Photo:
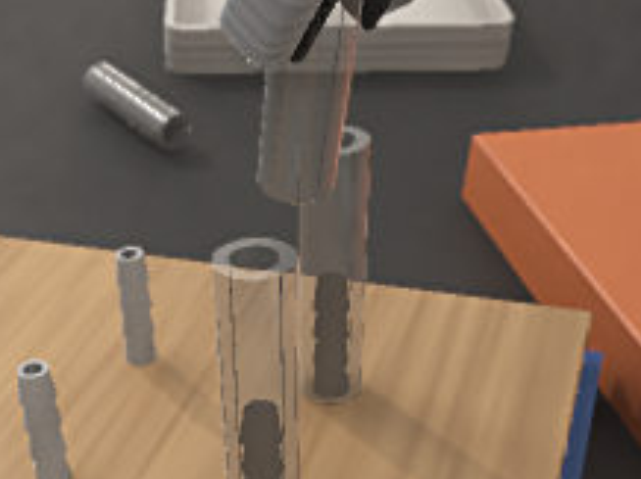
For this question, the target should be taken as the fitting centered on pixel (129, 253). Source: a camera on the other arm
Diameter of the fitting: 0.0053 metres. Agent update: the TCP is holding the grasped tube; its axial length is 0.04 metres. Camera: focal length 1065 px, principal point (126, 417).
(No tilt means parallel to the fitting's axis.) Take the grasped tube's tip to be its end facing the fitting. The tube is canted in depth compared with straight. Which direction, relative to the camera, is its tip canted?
Away from the camera
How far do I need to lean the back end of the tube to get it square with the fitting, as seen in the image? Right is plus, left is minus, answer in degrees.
-5°
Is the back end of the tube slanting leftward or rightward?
It slants rightward.
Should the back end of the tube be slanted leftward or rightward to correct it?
It should be slanted leftward.
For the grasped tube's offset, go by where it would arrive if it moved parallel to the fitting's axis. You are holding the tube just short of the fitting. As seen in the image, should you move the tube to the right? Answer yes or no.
No
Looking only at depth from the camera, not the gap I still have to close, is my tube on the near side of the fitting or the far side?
It's on the near side.
